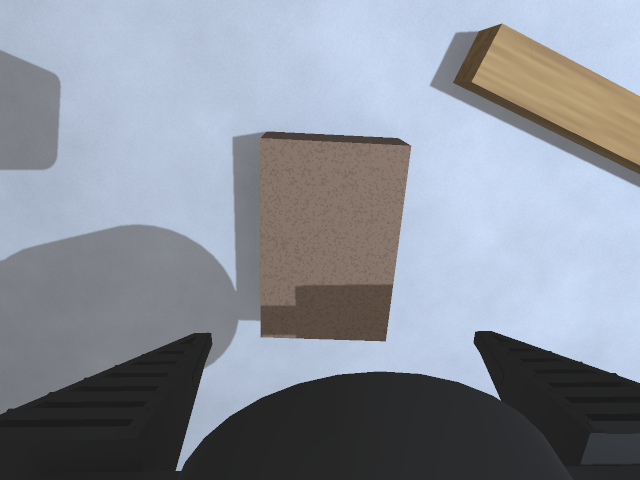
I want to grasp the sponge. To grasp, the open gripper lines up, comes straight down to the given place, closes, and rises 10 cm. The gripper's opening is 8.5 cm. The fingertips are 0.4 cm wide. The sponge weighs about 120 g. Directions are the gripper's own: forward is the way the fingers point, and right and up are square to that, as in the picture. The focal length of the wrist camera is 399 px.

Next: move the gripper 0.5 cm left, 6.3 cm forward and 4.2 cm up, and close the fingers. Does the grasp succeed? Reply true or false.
true

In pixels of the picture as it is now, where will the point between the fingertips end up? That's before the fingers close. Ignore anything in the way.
(324, 171)

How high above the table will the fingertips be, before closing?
1.5 cm
